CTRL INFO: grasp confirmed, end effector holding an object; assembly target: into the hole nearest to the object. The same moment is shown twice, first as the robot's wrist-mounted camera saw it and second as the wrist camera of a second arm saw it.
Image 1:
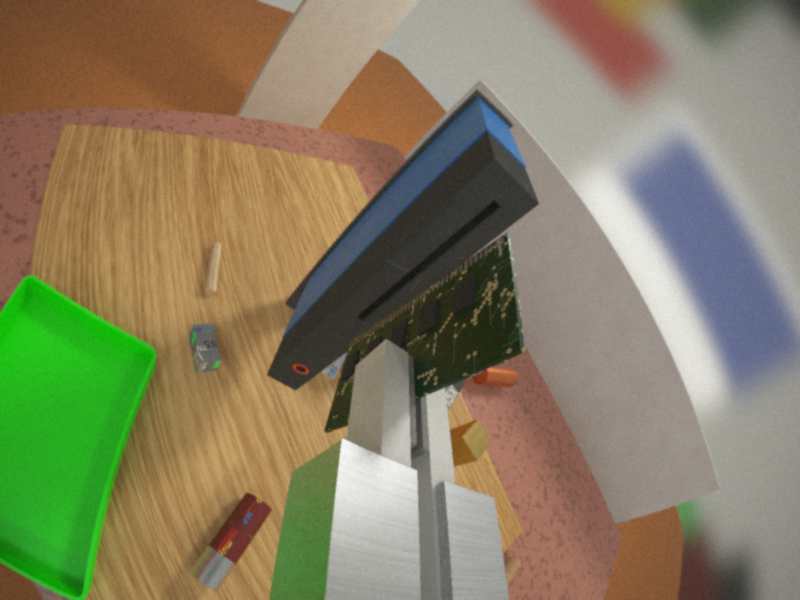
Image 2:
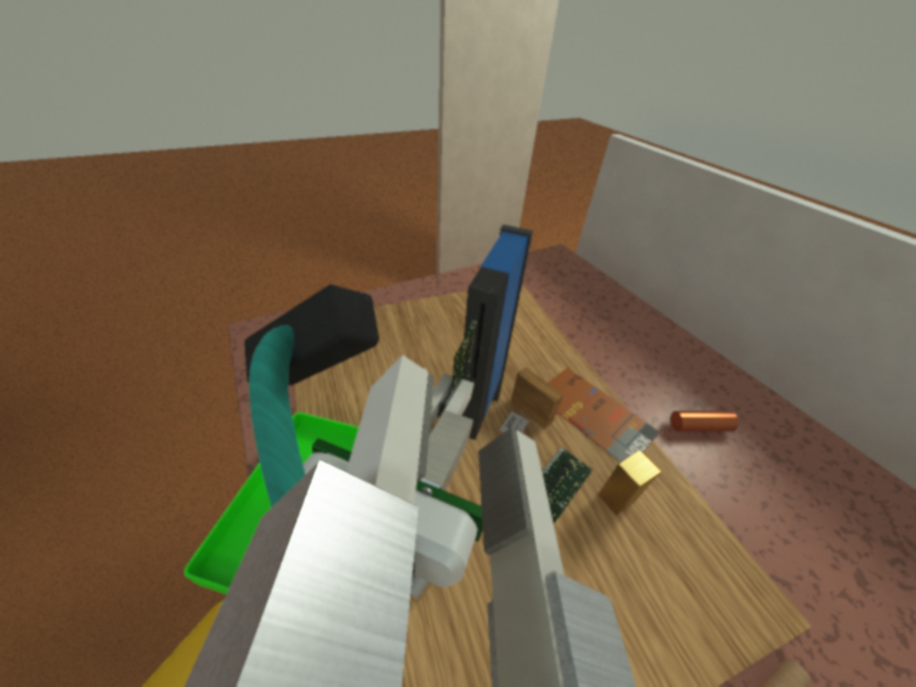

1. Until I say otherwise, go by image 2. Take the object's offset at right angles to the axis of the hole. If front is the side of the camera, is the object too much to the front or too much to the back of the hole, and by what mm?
Too much to the front, 2.3 mm.
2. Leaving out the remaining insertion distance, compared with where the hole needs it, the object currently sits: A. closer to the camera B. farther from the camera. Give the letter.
A
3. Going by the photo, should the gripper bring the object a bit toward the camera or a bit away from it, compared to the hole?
A bit away from the camera, 2.3 mm.
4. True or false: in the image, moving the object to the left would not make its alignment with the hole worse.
False
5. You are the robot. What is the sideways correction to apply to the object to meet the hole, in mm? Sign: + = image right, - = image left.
+1.0 mm
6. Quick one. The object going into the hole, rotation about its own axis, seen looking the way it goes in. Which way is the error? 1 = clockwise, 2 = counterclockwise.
1
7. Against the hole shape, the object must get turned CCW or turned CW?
CCW
